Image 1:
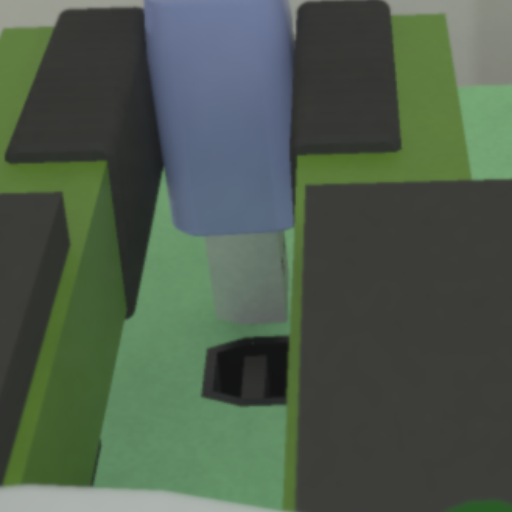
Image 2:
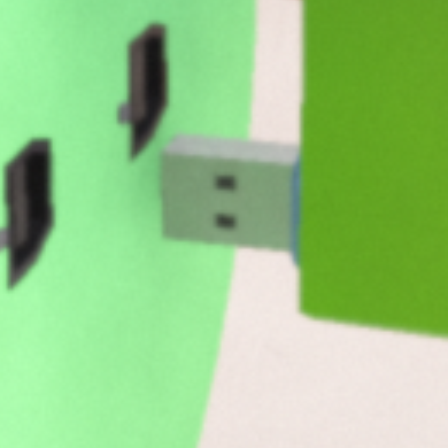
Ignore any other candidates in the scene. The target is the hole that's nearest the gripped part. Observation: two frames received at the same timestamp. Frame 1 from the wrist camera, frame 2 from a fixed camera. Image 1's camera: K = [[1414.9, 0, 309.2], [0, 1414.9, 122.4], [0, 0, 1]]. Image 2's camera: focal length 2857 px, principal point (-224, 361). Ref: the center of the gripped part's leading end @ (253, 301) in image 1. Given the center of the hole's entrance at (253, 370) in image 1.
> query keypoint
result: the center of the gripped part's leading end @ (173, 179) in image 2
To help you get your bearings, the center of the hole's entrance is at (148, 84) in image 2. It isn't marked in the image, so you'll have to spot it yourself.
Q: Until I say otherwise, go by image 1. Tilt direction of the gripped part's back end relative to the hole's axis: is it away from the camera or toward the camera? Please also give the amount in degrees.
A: 0°
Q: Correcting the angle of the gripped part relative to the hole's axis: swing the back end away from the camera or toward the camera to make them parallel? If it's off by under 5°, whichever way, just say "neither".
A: neither
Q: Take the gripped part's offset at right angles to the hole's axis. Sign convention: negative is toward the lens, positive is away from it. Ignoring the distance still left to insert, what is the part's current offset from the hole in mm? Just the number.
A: 8.5
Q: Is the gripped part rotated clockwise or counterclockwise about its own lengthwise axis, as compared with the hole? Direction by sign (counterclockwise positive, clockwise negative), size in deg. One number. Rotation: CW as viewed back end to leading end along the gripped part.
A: 0
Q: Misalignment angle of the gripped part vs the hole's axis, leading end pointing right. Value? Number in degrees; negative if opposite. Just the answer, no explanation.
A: +1
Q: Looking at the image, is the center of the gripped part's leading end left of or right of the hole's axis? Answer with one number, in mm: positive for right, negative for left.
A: +0.7
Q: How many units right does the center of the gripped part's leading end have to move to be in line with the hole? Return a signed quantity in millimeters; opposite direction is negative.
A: -0.7
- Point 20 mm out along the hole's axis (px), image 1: (236, 202)
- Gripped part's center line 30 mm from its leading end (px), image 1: (221, 45)
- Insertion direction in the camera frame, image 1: [0.06, 0.86, 0.50]
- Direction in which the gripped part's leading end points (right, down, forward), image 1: [0.08, 0.86, 0.51]
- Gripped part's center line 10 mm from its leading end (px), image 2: (287, 190)
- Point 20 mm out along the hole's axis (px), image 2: (381, 107)
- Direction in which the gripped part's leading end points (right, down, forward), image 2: [-0.90, -0.12, 0.41]
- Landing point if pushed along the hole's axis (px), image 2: (150, 177)
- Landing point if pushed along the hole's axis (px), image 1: (254, 317)
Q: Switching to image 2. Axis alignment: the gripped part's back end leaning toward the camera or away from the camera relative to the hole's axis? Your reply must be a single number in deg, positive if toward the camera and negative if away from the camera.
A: -1
